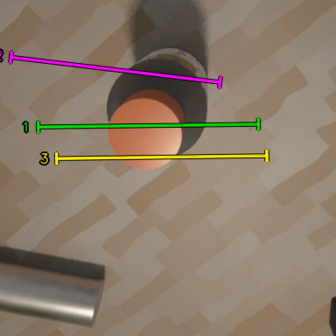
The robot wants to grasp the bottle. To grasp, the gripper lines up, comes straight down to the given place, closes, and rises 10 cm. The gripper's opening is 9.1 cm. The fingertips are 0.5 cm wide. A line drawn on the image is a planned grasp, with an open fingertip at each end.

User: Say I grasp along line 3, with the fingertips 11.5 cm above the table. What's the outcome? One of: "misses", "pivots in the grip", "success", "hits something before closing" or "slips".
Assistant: slips
